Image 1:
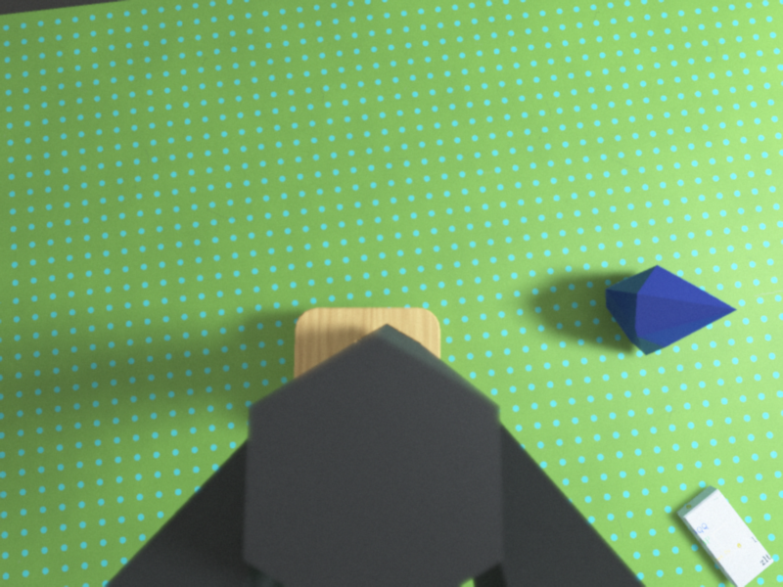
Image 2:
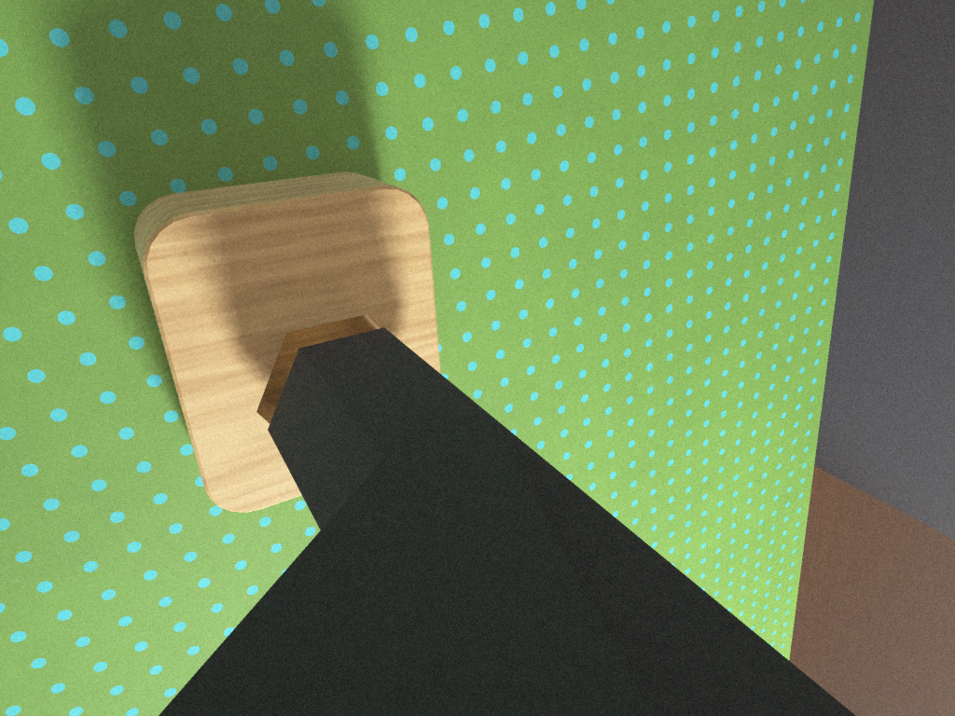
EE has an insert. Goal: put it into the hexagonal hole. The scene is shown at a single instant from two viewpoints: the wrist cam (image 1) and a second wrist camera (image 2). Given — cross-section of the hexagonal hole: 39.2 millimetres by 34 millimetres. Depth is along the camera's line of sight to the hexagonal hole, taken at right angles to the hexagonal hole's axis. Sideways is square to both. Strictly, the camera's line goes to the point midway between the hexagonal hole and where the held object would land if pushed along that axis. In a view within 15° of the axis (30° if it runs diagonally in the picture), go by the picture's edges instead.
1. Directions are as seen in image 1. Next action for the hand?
It's lined up and straight, so push it straight in.
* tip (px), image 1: x=386, y=365
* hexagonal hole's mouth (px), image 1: x=386, y=363
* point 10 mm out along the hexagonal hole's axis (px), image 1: x=386, y=366
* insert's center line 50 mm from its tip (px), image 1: x=384, y=387
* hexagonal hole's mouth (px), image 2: x=339, y=388
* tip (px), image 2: x=352, y=404
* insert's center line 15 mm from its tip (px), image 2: x=377, y=433
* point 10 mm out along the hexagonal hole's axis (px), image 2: x=353, y=405
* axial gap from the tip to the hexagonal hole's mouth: 9.3 mm
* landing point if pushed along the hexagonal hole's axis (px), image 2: x=339, y=388
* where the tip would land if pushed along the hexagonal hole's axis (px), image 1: x=386, y=363
